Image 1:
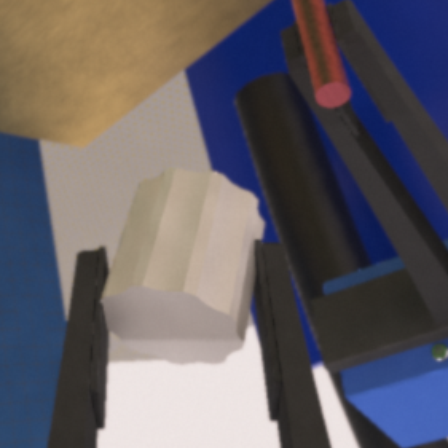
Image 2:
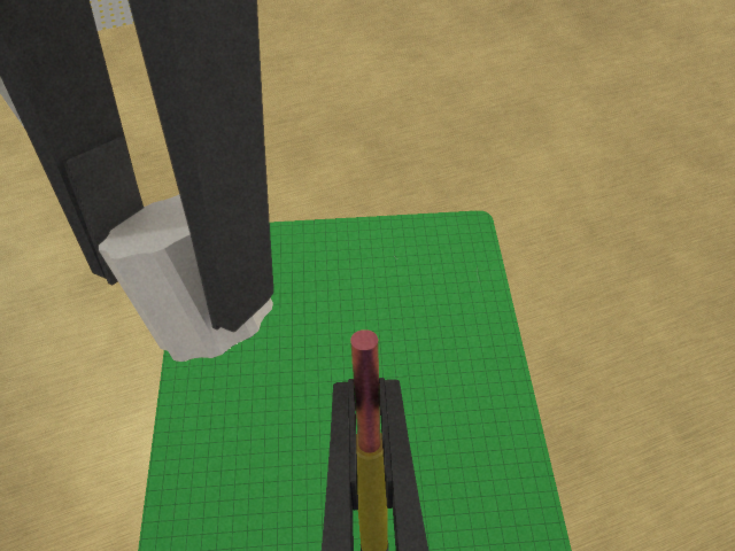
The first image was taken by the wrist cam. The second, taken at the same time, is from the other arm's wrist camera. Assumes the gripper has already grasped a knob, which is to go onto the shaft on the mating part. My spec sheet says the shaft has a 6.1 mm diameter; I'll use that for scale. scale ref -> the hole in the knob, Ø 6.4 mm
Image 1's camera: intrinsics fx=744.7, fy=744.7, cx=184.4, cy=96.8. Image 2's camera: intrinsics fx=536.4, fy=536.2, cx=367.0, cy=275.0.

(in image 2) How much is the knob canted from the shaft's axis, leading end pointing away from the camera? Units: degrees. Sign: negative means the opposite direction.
-9

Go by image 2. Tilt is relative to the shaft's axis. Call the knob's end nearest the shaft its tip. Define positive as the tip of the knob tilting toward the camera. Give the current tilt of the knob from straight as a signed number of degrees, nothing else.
9

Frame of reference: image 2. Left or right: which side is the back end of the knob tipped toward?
Left

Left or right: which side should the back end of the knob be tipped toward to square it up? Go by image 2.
Right
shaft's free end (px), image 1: (333, 95)
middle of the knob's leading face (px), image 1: (198, 209)
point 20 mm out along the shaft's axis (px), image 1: (356, 183)
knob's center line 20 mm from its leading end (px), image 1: (175, 306)
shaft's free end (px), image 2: (364, 339)
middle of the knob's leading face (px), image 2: (217, 321)
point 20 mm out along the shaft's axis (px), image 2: (360, 270)
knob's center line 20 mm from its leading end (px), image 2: (173, 238)
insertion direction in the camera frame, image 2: [0.03, 0.76, 0.65]
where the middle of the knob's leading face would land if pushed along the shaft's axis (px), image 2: (227, 355)
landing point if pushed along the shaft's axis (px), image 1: (196, 166)

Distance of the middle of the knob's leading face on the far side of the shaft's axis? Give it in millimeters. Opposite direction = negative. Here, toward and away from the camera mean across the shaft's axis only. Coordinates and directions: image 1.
13.4

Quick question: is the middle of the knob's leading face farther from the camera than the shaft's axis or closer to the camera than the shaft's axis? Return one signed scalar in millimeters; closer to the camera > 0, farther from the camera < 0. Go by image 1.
-13.4
